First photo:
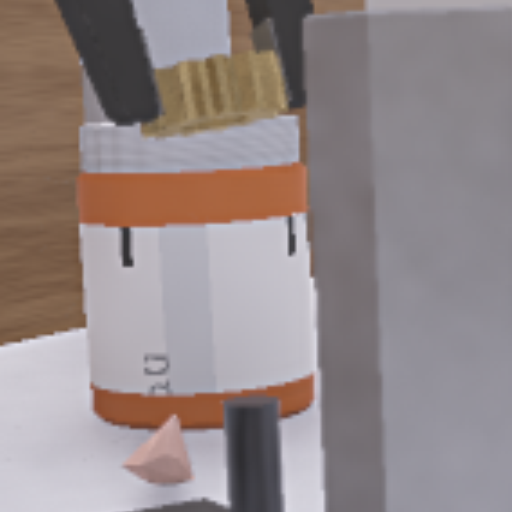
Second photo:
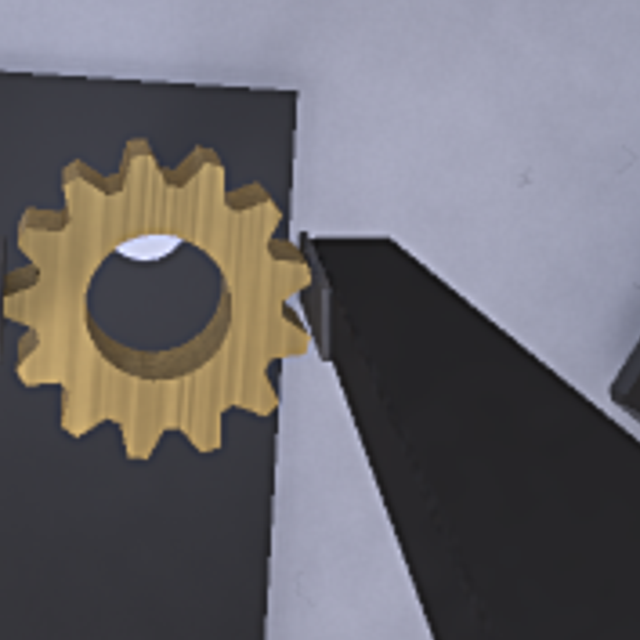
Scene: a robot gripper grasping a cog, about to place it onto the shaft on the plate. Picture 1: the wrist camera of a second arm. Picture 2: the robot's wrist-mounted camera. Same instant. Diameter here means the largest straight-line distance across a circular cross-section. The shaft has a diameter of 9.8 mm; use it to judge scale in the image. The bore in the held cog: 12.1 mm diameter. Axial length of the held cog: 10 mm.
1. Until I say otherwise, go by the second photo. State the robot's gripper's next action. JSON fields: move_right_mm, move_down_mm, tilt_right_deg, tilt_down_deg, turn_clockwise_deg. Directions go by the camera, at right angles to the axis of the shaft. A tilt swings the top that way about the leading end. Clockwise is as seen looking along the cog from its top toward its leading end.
{"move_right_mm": 0.0, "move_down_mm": -6.5, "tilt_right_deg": -2, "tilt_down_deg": -11, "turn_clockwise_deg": 0}
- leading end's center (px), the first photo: (215, 123)
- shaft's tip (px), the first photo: (250, 400)
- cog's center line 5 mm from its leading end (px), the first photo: (209, 94)
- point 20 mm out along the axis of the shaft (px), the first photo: (244, 285)
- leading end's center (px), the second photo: (152, 283)
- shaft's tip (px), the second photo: (144, 215)
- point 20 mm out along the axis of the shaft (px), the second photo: (147, 213)
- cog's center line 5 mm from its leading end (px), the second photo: (155, 296)
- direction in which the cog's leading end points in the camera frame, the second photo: [0.02, -0.10, 0.99]
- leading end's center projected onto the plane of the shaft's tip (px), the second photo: (145, 274)
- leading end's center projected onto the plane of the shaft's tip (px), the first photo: (229, 396)
